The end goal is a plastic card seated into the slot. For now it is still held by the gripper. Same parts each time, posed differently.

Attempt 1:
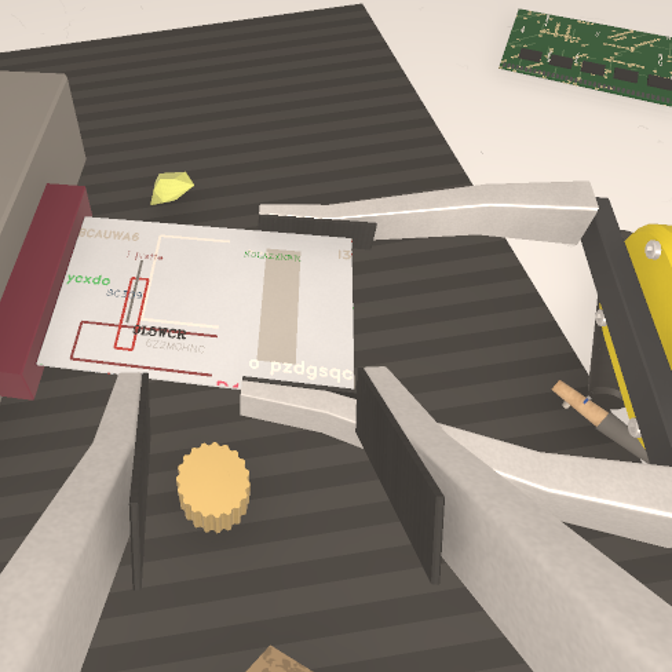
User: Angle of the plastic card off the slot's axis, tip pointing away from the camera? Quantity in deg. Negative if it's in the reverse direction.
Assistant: 0
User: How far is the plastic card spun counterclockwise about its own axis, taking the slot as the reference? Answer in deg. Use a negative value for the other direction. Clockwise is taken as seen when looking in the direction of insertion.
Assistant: 0
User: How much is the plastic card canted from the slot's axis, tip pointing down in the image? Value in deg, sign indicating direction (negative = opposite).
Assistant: 0
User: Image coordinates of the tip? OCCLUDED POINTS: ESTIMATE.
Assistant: [62, 284]
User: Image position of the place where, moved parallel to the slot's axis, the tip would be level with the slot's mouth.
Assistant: [62, 284]

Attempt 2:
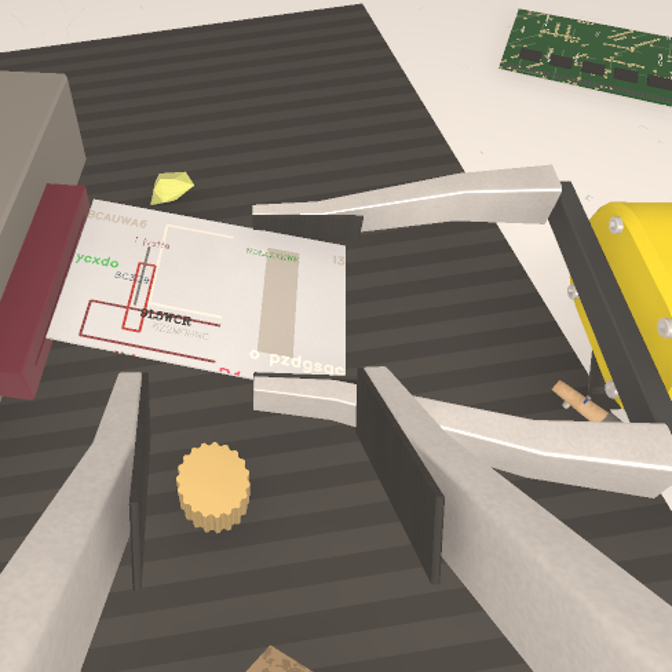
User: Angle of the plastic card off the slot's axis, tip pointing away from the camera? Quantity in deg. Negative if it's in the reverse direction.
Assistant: -7
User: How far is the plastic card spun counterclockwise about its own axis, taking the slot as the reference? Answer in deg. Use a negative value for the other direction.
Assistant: -1
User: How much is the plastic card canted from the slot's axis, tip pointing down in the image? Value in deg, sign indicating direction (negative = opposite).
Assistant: -5
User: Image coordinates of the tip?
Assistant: [71, 262]
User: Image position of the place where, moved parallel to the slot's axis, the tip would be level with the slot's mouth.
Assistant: [69, 262]

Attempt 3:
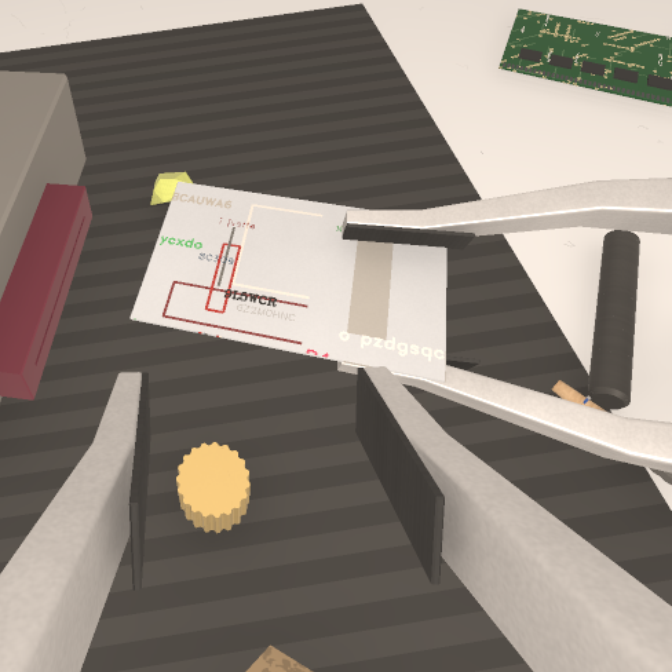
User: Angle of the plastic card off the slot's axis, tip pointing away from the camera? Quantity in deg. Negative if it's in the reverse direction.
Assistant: 4
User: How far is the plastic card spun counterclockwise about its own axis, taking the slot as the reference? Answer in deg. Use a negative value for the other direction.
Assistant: 1
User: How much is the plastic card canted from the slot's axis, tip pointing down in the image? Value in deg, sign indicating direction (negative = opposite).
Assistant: -5
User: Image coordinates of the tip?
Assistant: [155, 245]
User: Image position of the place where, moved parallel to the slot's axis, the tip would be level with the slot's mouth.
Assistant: [75, 238]

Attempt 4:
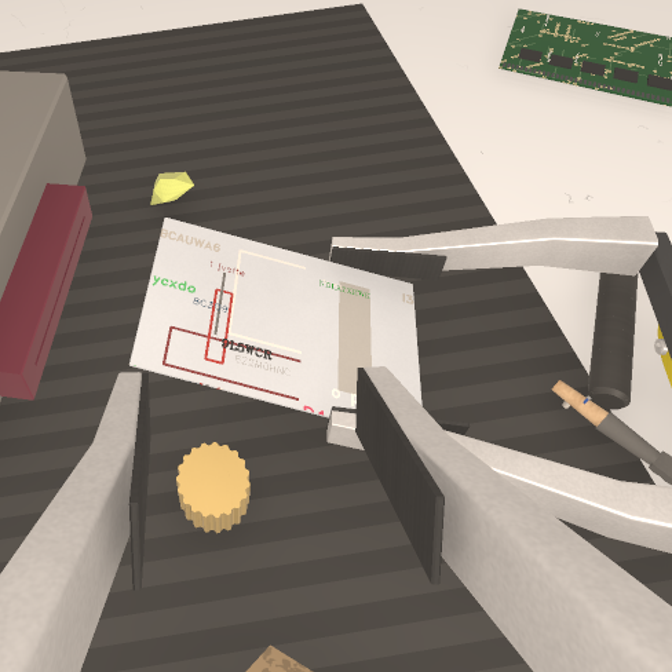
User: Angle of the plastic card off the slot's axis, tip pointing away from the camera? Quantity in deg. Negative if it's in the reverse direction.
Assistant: -13
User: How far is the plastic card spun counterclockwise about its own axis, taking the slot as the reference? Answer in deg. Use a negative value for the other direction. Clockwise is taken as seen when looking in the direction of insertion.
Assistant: 0
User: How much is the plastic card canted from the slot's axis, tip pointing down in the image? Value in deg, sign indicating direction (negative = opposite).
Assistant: -9
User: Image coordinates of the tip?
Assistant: [148, 284]
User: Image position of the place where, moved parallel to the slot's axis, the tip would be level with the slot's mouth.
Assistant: [66, 276]

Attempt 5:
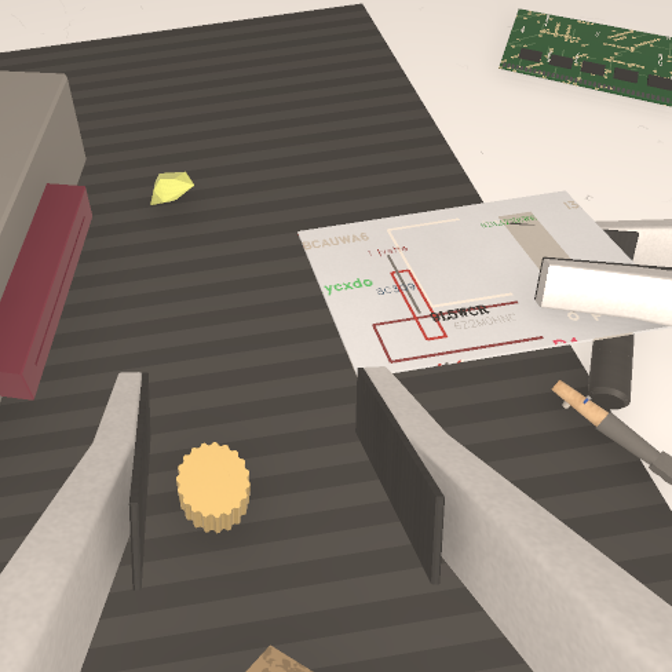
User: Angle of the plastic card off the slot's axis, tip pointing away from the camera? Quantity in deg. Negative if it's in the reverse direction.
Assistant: -10
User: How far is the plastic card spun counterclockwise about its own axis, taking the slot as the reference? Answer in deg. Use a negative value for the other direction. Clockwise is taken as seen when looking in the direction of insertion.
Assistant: -8
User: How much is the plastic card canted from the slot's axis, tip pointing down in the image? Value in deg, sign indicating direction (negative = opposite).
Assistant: 14
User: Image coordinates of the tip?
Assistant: [324, 296]
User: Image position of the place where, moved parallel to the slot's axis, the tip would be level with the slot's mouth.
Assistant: [57, 271]

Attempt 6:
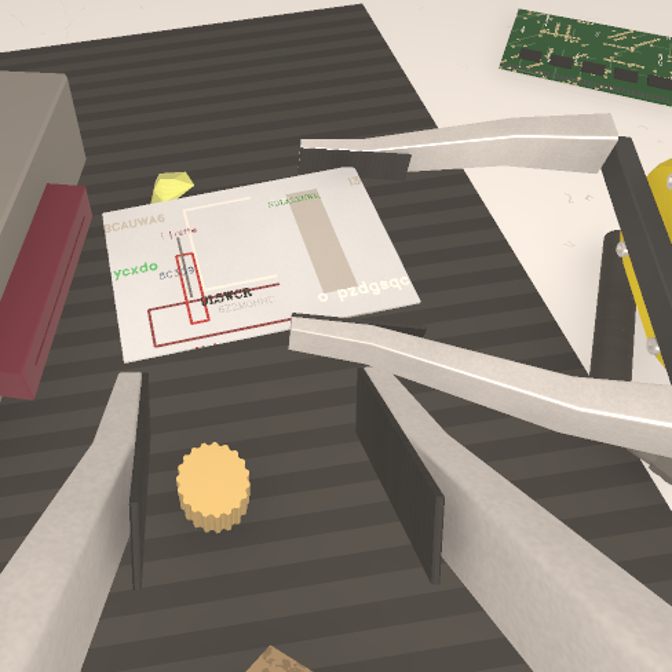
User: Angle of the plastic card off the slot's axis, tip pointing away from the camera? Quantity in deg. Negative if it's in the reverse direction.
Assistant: -10
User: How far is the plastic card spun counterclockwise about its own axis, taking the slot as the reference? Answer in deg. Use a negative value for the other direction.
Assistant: 3
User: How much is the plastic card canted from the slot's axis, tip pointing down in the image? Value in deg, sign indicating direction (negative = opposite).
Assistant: 17
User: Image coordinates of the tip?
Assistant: [112, 282]
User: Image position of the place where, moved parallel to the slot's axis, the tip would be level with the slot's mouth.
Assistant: [64, 277]

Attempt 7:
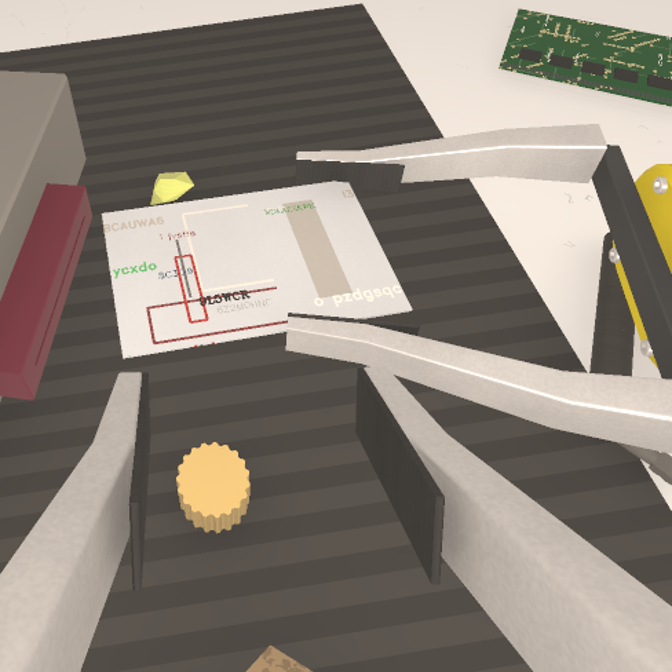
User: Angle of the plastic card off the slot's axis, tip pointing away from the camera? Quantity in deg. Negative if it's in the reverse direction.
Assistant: -14
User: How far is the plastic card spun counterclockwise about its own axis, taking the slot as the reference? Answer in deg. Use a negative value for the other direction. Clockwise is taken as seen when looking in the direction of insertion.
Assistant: 0
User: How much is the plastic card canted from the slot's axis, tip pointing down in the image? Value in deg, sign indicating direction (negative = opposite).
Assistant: 14
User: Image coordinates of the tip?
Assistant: [111, 279]
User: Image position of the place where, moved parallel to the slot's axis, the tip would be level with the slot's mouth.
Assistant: [66, 275]

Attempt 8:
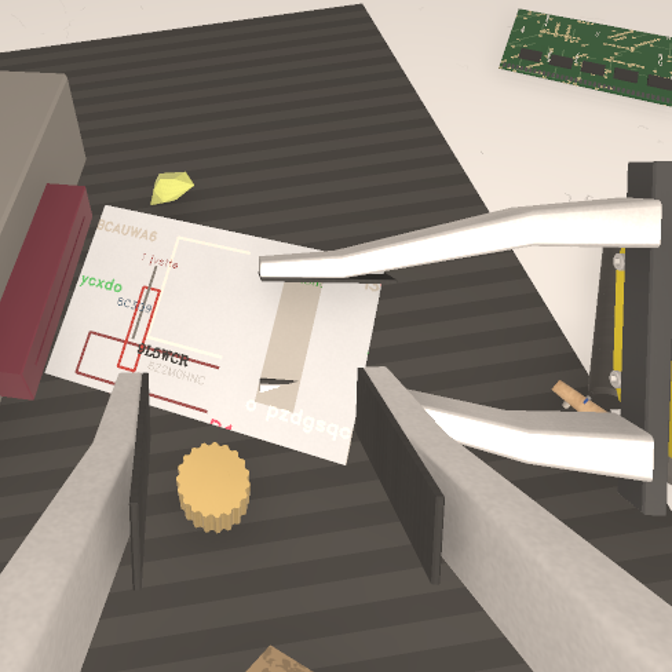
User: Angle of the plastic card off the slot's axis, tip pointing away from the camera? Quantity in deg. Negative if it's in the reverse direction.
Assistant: 8
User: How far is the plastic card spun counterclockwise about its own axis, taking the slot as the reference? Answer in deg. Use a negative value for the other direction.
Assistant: 19
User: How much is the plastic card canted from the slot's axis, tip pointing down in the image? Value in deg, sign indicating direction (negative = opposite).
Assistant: -8
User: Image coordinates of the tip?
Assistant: [76, 285]
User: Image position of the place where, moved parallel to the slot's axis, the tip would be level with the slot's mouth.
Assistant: [61, 283]
